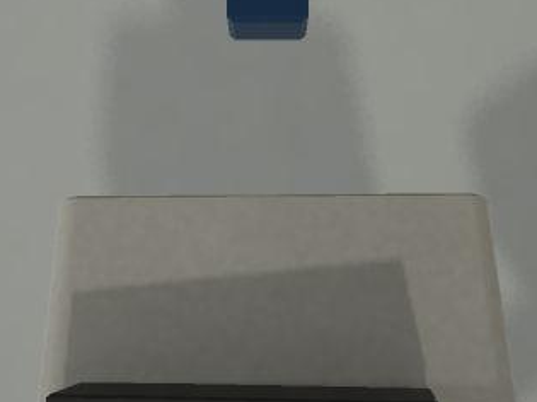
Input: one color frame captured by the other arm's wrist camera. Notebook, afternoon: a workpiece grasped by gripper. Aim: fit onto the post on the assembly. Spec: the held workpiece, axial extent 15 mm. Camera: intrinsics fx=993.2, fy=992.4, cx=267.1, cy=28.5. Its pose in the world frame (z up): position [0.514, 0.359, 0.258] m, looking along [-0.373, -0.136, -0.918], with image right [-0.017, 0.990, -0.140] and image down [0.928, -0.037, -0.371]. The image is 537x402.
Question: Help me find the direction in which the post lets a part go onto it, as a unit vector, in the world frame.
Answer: [-0.99, 0.00, 0.12]

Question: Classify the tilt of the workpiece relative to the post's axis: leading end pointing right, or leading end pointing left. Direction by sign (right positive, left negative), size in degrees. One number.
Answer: -1
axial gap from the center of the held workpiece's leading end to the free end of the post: 19.9 mm
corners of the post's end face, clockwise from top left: (233, 23), (301, 23), (299, 40), (235, 40)
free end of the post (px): (267, 32)
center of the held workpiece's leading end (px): (271, 268)

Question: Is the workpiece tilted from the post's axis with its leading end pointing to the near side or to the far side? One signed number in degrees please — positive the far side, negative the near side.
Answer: 18

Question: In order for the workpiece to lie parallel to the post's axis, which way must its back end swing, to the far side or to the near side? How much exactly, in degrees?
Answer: far side, 18°

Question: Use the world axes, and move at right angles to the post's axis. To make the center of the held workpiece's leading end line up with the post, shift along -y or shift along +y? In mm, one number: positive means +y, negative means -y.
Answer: 0.2

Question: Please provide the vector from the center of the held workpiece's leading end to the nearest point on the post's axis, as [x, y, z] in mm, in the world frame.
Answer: [0.4, 0.2, 3.5]
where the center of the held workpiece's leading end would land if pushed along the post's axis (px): (270, 42)

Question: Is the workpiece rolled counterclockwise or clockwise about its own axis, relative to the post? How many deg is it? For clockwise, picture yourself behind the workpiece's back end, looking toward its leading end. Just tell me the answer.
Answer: clockwise, 1°

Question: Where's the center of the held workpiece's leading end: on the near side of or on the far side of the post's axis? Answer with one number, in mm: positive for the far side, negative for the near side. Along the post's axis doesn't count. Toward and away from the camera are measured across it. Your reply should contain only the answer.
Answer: 3.5

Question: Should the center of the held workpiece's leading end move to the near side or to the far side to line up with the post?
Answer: near side
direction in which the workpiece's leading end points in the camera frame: [-0.01, -0.84, 0.55]
